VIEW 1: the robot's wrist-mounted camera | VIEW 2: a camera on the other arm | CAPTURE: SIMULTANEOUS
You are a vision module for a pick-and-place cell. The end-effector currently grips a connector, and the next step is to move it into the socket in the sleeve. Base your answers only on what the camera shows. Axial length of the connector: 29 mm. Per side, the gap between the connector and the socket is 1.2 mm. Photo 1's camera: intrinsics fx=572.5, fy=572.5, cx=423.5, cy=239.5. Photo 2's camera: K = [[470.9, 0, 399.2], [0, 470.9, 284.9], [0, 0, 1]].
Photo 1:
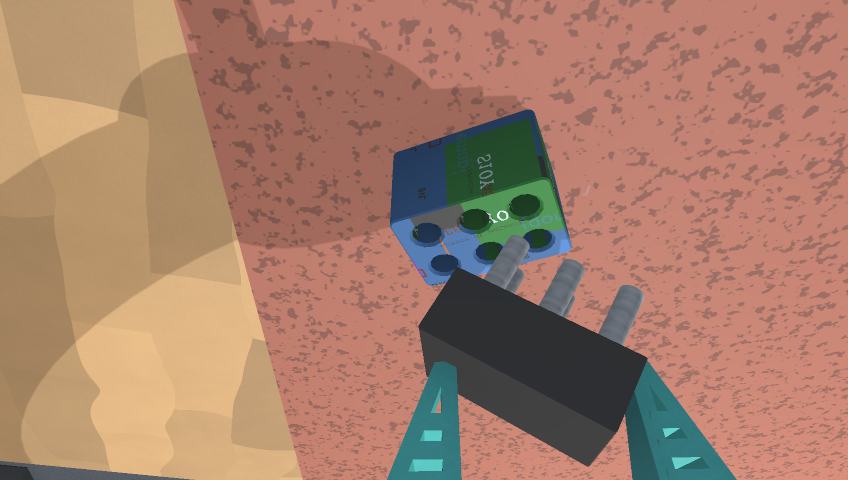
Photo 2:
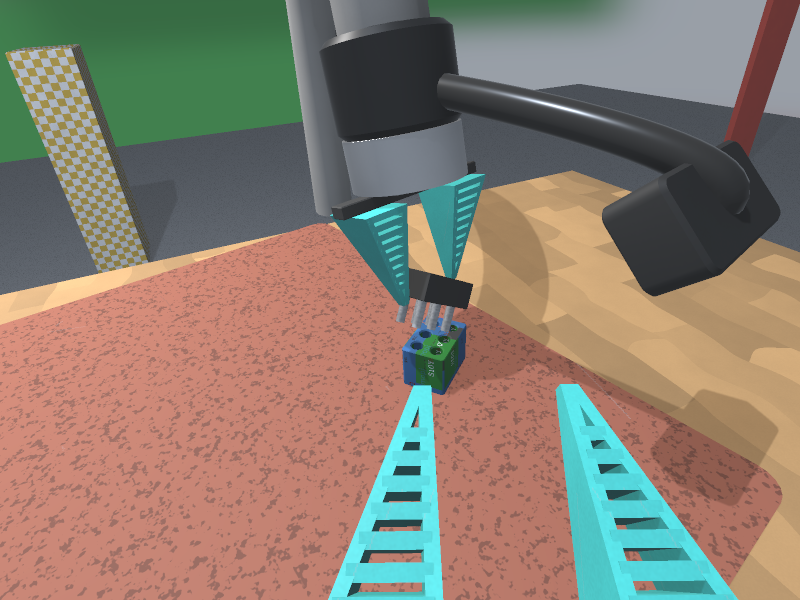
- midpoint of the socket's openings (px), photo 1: [482, 238]
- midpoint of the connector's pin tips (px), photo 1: [569, 281]
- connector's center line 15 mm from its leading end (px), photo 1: [538, 339]
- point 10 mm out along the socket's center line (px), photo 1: [485, 270]
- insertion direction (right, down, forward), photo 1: [0.00, -0.73, 0.68]
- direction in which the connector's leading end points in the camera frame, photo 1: [0.52, -0.73, 0.45]
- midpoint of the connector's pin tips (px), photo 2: [422, 326]
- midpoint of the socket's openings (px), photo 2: [435, 336]
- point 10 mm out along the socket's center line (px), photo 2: [435, 322]
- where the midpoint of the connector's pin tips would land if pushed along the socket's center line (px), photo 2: [423, 353]
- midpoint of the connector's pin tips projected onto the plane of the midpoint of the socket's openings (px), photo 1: [554, 218]
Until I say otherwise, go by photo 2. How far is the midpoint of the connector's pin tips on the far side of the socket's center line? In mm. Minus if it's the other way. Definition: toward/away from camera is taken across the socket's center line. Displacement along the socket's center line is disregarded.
-16.1
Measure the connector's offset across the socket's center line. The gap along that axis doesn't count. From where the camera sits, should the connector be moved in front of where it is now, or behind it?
behind
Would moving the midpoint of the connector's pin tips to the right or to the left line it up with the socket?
right
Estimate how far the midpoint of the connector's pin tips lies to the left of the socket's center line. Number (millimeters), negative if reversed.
7.0
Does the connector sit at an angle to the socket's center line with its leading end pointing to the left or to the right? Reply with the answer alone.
left
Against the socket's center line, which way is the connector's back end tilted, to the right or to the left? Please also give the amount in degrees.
14.7° right
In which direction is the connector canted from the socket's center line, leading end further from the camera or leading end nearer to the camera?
nearer
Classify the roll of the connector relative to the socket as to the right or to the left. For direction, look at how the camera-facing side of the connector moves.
left
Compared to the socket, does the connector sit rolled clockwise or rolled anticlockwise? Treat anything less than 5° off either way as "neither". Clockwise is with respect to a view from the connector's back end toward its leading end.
clockwise
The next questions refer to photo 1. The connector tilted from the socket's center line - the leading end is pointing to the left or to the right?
right
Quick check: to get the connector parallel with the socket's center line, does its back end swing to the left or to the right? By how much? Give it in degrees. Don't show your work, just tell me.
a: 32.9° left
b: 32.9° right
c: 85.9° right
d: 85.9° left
b
